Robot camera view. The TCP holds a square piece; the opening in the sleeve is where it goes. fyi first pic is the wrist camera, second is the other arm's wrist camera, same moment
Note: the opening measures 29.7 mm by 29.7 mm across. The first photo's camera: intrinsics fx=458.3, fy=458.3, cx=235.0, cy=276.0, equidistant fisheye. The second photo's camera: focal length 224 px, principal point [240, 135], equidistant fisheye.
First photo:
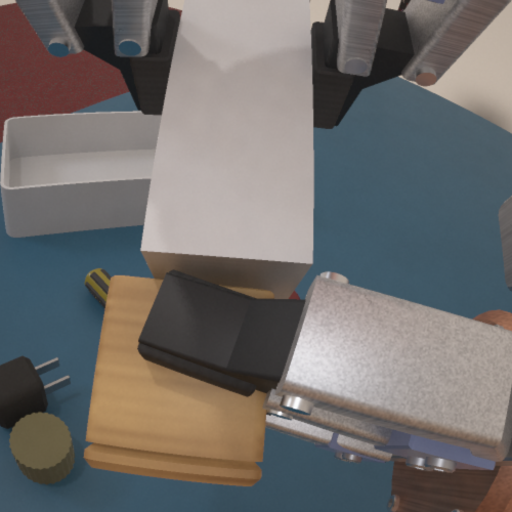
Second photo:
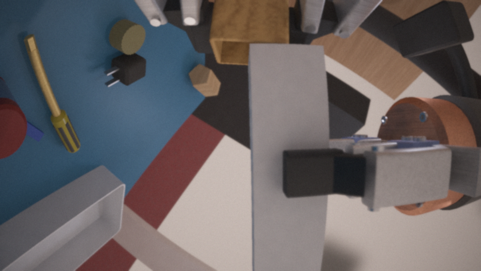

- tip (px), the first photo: [225, 279]
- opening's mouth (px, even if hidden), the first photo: [194, 306]
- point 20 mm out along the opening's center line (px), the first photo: [204, 228]
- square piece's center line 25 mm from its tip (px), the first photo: [233, 169]
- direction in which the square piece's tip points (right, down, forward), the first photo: [-0.07, 0.96, -0.26]
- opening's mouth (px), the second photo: [248, 54]
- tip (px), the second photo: [281, 55]
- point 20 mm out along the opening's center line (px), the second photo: [245, 95]
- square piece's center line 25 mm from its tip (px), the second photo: [284, 110]
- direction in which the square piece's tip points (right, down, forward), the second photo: [-0.02, -1.00, -0.02]
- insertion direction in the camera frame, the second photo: [0.07, -1.00, 0.00]
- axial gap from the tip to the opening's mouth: 1.8 mm
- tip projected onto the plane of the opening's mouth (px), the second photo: [281, 52]
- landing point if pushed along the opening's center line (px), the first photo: [224, 287]

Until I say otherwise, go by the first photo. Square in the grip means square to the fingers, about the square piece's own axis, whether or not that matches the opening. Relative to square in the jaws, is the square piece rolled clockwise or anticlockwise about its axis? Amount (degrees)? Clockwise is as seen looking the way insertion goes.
0°

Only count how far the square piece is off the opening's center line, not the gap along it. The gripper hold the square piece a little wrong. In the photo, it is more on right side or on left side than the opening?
Right side

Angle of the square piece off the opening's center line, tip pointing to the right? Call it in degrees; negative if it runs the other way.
+2

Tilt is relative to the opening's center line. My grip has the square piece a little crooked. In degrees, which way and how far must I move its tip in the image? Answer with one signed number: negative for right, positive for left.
2°

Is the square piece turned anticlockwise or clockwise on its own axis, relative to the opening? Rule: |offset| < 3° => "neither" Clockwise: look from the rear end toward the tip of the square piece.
neither

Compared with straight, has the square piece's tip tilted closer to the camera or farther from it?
Farther from the camera.

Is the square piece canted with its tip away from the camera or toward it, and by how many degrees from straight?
Tip away from the camera, 5°

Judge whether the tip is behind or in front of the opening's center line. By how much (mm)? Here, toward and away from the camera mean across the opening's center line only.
15.2 mm in front

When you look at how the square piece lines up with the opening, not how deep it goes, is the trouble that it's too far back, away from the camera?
No
